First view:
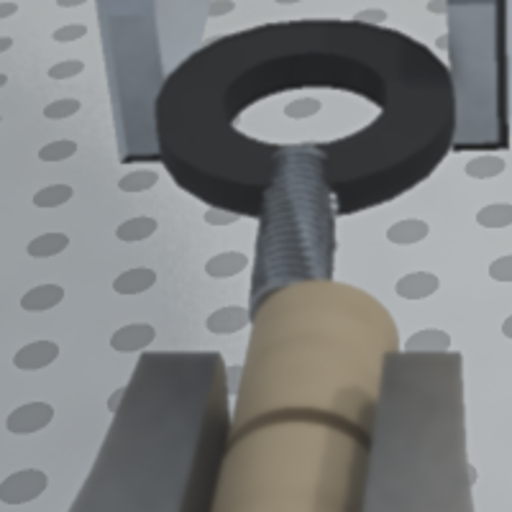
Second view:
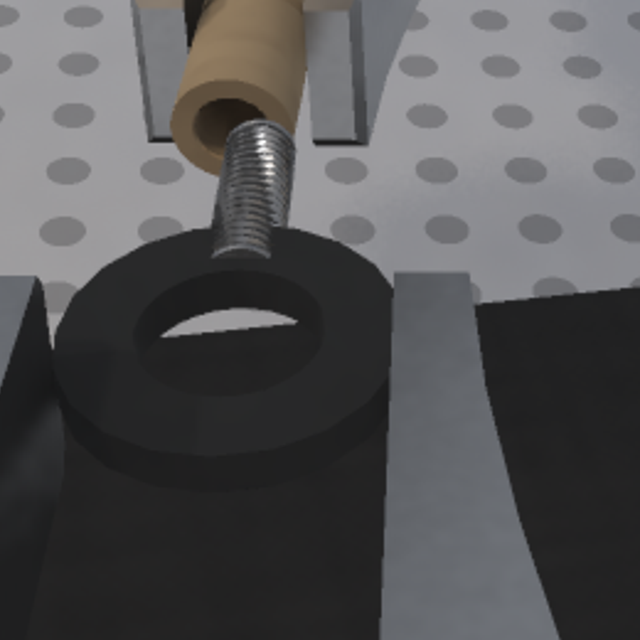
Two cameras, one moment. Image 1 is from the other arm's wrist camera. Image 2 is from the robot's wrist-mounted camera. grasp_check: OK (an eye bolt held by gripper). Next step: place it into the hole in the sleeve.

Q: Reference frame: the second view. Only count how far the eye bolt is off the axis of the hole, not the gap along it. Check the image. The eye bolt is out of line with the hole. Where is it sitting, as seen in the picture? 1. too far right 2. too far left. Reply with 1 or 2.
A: 1
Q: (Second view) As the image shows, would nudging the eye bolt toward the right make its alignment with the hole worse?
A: Yes
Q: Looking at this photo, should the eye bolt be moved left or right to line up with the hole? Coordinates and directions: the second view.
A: It should be moved left.
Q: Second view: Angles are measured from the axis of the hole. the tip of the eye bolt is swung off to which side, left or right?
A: left
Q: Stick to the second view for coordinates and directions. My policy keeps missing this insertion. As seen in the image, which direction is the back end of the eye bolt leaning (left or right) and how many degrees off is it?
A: Right, 2 degrees
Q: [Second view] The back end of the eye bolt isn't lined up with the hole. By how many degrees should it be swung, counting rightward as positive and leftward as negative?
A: -2°
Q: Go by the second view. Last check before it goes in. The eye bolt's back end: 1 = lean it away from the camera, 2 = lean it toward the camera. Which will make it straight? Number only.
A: 1
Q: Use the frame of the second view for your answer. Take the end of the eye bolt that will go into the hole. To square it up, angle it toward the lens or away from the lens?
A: Toward the lens
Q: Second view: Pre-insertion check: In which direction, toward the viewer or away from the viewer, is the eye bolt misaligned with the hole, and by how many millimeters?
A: Toward the viewer, 0.6 mm
